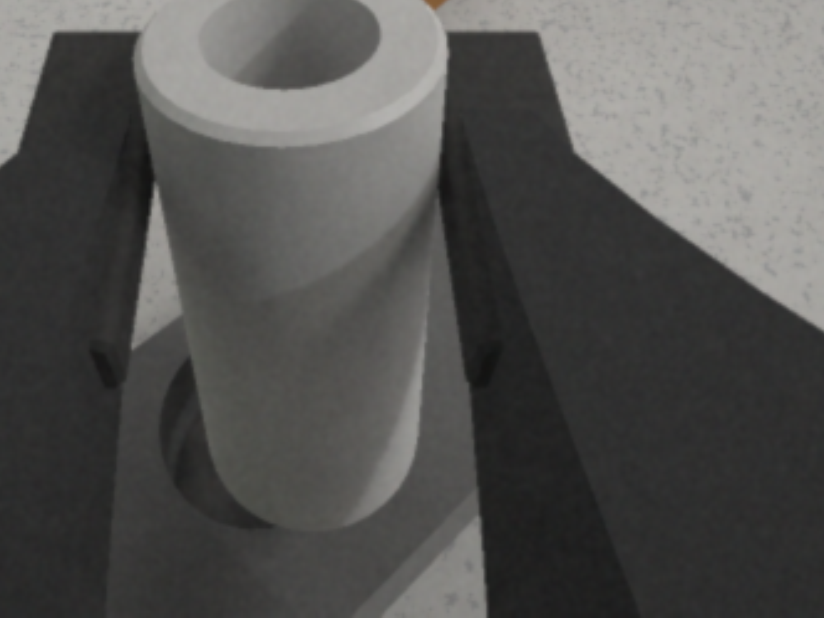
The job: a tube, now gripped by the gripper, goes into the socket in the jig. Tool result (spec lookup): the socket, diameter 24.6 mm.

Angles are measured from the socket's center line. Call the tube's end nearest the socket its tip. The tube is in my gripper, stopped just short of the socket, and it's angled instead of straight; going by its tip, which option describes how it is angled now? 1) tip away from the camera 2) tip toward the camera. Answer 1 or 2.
2
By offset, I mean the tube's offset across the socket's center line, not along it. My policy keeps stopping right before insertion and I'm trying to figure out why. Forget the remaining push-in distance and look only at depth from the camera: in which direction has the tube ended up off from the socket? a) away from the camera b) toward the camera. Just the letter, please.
b
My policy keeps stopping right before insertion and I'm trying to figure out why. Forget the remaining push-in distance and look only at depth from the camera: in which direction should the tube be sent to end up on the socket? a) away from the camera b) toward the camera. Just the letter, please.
a
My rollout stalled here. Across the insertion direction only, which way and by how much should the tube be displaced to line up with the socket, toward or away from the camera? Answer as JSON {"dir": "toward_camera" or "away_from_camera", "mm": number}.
{"dir": "away_from_camera", "mm": 4}
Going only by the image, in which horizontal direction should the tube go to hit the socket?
Leftward
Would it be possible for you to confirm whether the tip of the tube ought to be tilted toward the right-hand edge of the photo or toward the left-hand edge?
It ought to be tilted toward the left-hand edge.
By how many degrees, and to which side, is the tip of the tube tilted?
2° to the right
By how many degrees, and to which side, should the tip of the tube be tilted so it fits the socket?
2° to the left
